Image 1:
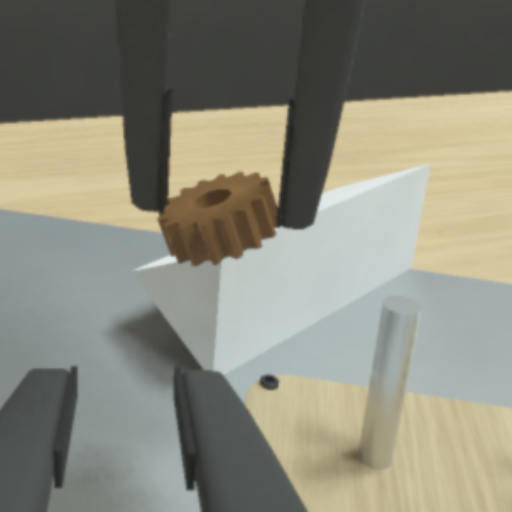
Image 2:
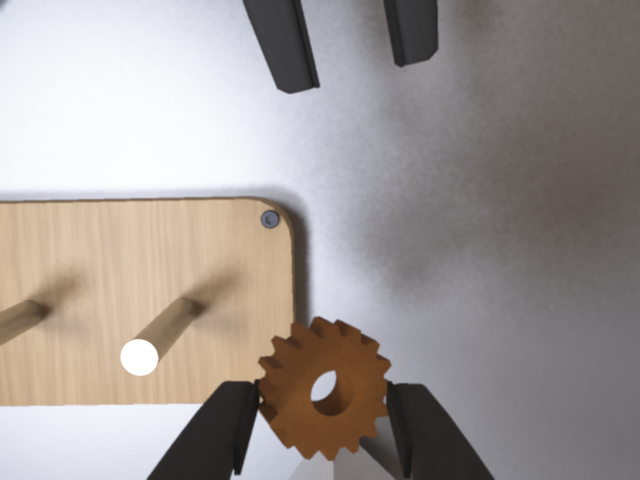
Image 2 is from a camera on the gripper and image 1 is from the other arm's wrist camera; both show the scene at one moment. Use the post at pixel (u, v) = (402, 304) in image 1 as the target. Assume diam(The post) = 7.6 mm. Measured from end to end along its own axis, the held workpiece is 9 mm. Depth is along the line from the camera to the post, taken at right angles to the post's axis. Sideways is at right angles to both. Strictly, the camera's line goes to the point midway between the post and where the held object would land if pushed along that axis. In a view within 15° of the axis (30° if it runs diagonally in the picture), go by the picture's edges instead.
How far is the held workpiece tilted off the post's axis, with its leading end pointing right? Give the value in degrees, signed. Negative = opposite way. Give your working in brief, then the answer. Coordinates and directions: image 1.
Leading end at [225, 235]
10 mm back along its center line: [210, 193]
If it were straight, that would be at [228, 191]
The difference has a component of 16.8 px left
At about 4.82 px/mm, that's 16.8 / 4.82 = 3.5 mm
Its back end leans asin(3.5 / 10) = 20° that way, so its leading end points right
Final answer: +20
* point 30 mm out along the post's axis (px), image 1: [426, 168]
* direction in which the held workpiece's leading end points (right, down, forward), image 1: [0.34, 0.88, 0.33]
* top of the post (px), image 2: [139, 357]
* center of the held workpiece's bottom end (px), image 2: [316, 379]
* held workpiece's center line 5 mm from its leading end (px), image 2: [325, 387]
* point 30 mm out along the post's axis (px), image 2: [82, 418]
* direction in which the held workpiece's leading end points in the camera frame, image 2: [-0.34, -0.06, 0.94]
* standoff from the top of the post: 10.5 mm
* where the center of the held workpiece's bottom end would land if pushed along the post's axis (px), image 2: [316, 361]
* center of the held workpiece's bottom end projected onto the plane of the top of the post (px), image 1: [221, 278]
